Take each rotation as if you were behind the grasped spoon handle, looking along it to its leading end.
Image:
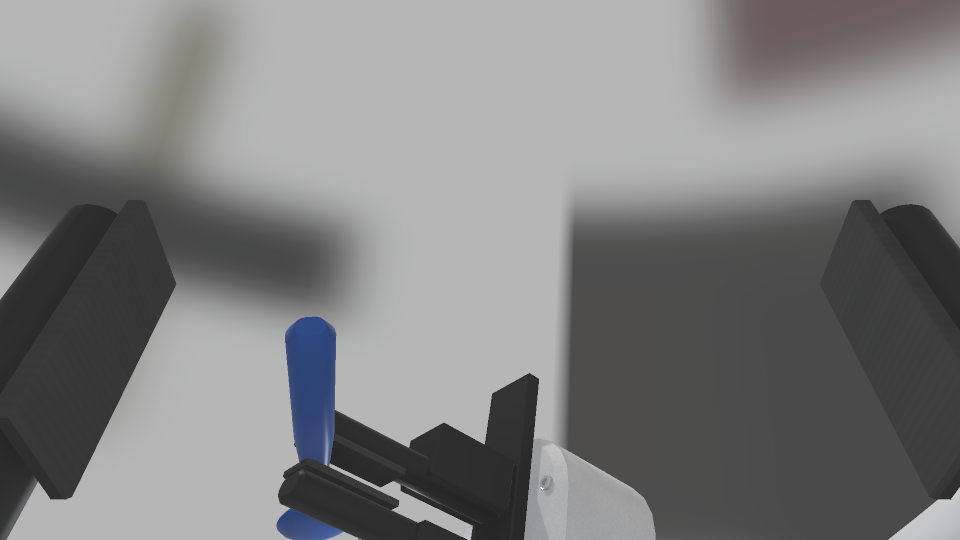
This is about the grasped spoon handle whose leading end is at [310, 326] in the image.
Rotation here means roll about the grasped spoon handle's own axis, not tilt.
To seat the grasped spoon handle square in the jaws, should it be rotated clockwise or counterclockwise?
counterclockwise
